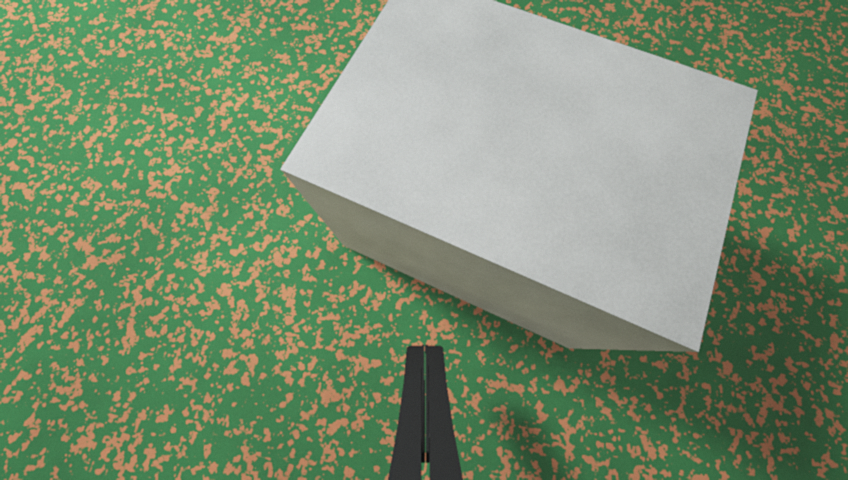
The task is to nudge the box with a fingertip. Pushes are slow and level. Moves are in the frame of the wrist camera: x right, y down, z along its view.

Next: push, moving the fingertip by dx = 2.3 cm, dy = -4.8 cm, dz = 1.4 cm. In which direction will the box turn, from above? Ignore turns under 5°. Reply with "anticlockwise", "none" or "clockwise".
none

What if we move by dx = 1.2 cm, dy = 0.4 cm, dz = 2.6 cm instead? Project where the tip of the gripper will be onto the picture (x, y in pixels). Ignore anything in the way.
[453, 340]

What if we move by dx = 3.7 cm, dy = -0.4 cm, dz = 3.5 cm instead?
[508, 315]

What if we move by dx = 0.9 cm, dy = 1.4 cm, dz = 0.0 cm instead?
[450, 389]
